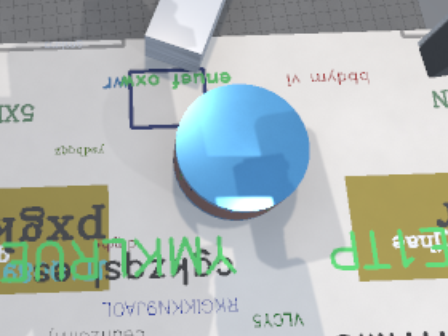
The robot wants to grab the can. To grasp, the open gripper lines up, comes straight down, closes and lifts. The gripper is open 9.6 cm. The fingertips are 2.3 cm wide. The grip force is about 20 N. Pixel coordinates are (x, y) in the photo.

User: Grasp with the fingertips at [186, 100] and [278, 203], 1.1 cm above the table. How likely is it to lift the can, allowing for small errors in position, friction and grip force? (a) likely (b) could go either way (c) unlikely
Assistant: b
